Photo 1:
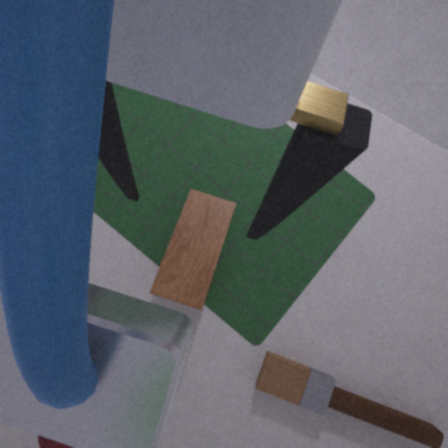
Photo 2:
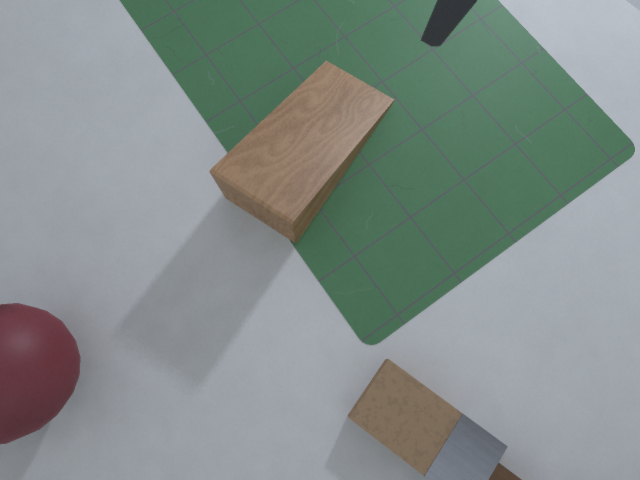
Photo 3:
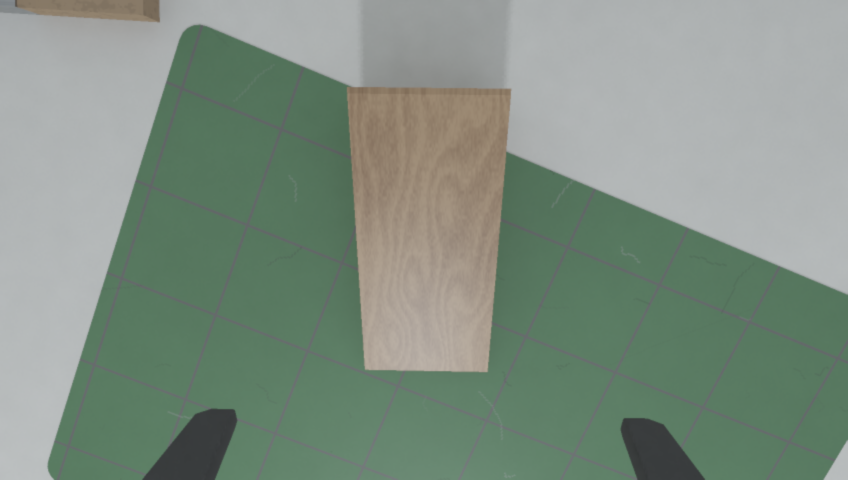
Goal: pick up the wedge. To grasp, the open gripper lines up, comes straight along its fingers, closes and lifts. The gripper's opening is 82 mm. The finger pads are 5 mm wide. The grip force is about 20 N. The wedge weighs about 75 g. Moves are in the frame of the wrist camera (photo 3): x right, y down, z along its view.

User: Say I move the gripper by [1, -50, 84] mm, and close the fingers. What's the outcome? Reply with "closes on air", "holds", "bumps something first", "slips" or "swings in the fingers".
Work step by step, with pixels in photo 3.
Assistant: Open fingertips: [316, 205] and [540, 209]
Their height above the table: 17 mm
Way in: clear.
The fingers overlap it by 11 mm from their tips.
Width at the pads: 50 mm
Once gripped, the pads press on it head-on.
Weight: about 75 g
Center of mass: [428, 203]
The pads can hold that.
Answer: holds

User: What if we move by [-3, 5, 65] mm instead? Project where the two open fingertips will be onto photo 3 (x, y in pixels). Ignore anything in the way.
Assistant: [294, 366] and [540, 371]

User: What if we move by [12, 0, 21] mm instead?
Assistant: [312, 388] and [639, 395]

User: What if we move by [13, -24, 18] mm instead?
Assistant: [314, 296] and [646, 303]
